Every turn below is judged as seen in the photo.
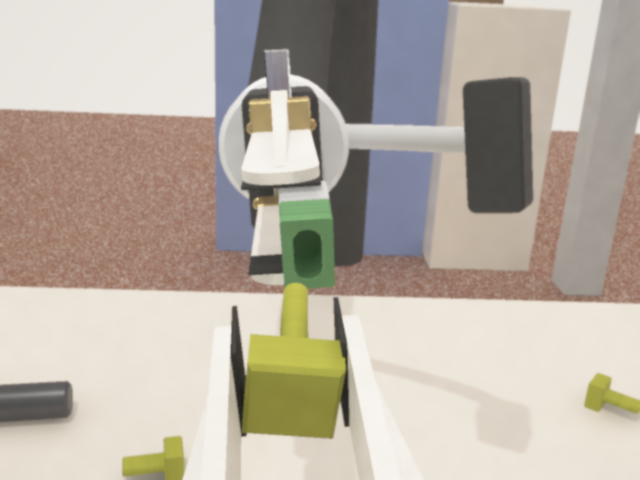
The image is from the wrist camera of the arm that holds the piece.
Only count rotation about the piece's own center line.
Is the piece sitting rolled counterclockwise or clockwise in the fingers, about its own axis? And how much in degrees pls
clockwise, 8.7°

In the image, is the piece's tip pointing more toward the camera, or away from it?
away
